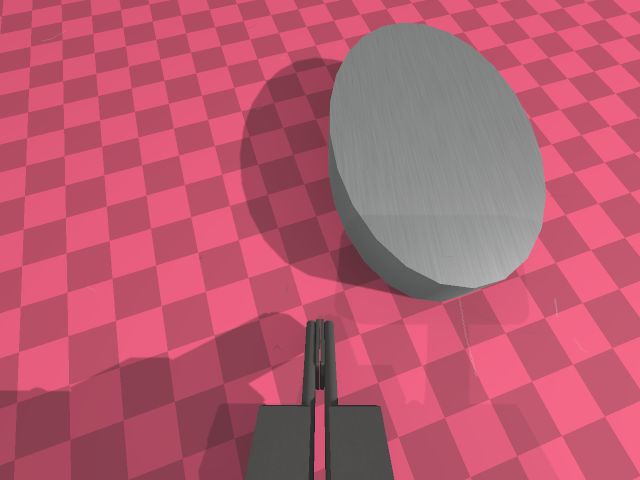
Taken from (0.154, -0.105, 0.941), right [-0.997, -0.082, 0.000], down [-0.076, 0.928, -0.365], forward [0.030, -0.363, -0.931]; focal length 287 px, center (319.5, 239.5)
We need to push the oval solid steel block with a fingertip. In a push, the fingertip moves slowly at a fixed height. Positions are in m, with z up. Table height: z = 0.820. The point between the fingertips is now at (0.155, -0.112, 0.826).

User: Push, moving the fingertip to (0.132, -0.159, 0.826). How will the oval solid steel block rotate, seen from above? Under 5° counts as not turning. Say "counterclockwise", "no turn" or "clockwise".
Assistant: no turn

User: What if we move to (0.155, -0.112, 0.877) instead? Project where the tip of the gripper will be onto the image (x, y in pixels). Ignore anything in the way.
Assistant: (319, 317)

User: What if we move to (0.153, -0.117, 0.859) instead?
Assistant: (329, 308)

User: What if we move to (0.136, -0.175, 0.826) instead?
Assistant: (372, 192)
